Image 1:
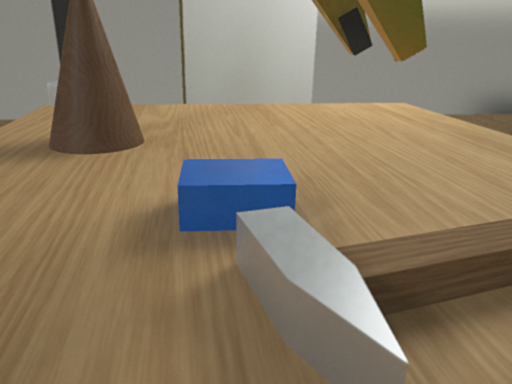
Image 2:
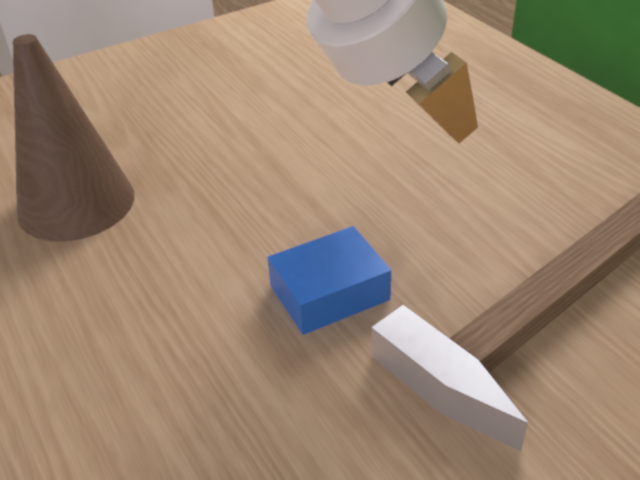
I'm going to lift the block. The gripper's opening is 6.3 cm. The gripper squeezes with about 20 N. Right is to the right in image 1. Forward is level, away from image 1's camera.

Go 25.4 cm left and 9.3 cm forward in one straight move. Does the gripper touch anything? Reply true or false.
true
